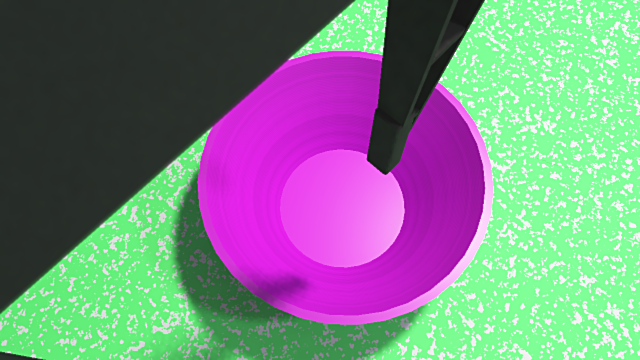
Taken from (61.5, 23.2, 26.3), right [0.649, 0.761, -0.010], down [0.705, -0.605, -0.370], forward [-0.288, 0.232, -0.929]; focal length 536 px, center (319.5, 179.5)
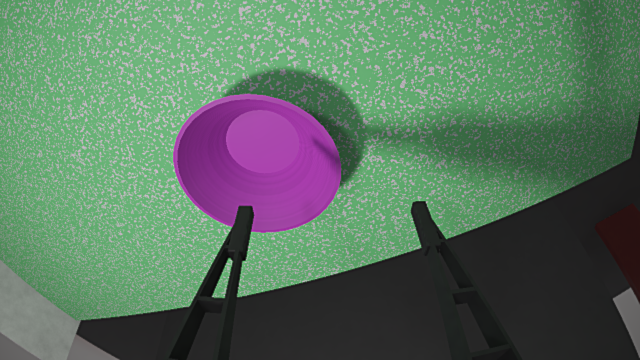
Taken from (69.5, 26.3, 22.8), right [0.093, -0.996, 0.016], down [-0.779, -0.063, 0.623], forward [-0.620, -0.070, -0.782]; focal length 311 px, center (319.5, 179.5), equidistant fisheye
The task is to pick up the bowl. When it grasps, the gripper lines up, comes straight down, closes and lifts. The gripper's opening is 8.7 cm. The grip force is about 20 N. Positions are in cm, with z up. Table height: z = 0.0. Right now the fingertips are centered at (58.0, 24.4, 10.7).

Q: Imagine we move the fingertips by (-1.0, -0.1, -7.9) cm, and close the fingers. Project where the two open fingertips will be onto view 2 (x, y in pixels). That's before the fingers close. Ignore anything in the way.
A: (270, 147) and (383, 145)

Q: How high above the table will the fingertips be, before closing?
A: 2.8 cm

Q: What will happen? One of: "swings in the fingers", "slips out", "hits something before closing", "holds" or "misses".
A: swings in the fingers

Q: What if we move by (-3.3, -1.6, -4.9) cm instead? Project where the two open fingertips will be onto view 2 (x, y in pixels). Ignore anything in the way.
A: (286, 197) and (402, 194)

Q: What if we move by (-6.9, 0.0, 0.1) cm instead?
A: (259, 280) and (382, 278)
